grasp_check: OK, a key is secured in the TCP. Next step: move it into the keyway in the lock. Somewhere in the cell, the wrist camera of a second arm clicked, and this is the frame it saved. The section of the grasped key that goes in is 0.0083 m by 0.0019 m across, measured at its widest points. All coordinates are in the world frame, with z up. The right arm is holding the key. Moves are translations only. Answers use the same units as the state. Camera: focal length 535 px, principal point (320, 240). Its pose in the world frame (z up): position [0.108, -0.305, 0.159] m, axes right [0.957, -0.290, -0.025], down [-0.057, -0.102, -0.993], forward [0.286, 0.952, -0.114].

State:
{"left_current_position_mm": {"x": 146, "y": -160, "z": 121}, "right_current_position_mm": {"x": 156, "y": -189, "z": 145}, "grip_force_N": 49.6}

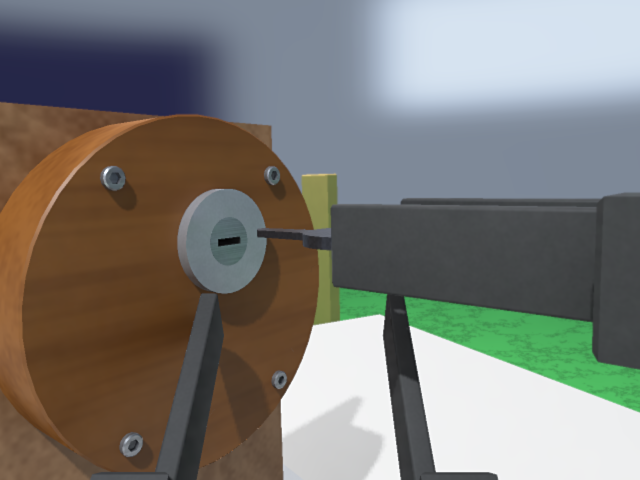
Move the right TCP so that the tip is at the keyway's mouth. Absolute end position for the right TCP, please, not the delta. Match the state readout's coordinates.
{"x": 149, "y": -178, "z": 142}
